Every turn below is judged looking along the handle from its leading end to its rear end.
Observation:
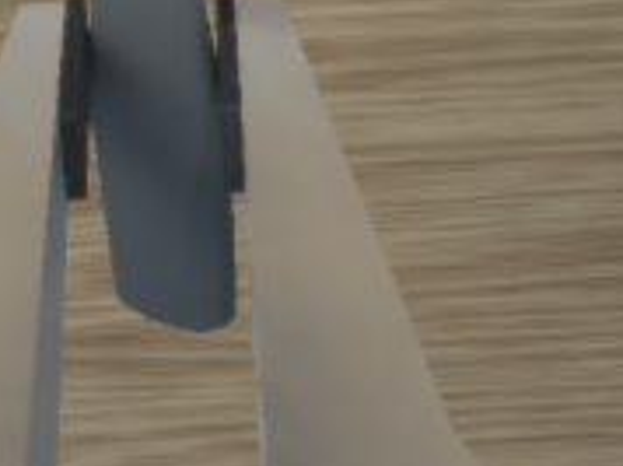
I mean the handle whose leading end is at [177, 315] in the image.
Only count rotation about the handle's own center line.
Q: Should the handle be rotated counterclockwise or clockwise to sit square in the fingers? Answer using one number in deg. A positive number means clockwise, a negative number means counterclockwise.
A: 18
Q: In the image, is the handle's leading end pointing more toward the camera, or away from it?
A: away
